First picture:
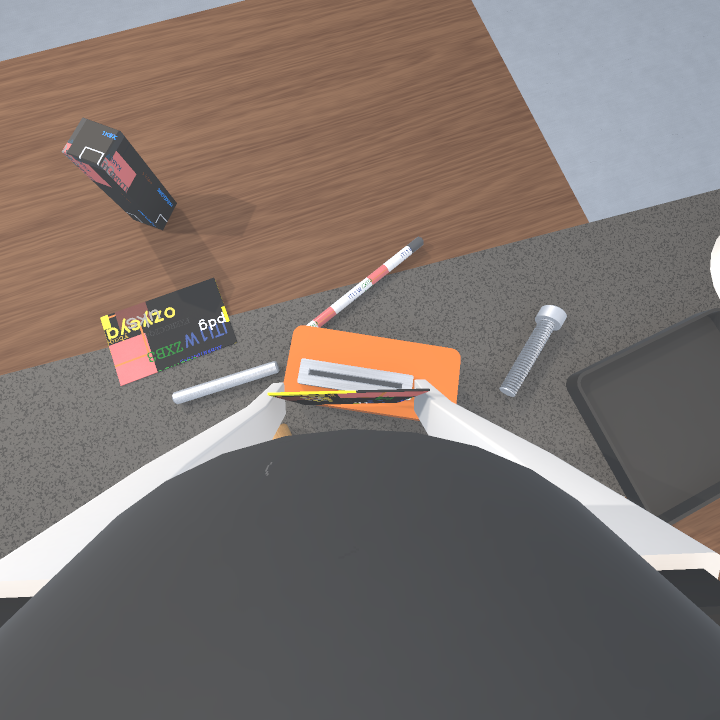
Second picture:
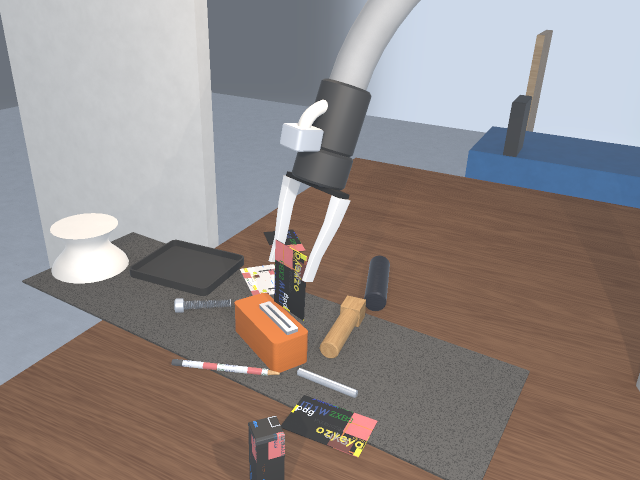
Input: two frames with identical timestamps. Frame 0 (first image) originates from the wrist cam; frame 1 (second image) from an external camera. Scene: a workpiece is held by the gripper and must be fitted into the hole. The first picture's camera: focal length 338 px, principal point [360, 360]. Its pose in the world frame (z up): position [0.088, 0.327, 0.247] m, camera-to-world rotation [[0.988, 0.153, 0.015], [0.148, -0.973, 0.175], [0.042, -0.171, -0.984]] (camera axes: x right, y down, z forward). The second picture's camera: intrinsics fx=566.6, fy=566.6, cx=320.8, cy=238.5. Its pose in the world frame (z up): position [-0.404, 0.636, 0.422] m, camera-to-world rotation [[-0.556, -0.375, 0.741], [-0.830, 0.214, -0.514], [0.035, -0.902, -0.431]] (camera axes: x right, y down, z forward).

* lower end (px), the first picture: [352, 403]
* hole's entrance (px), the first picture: [355, 379]
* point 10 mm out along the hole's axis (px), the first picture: [356, 377]
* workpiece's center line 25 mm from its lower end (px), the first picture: [351, 401]
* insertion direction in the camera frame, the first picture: [-0.04, 0.17, 0.98]
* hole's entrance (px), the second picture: [278, 315]
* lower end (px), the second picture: [288, 310]
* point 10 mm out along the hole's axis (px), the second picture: [278, 308]
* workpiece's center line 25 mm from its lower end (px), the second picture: [289, 293]
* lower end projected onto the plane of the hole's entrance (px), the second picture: [288, 312]
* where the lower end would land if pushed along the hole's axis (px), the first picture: [352, 403]

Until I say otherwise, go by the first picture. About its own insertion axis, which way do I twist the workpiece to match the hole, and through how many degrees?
Clockwise, through 10.1 degrees.

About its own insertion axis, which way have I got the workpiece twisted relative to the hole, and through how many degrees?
Counterclockwise, through 10.1 degrees.

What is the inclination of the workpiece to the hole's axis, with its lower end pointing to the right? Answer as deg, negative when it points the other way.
1.8

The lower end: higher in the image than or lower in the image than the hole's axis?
lower

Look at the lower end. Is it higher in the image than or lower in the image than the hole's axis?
lower
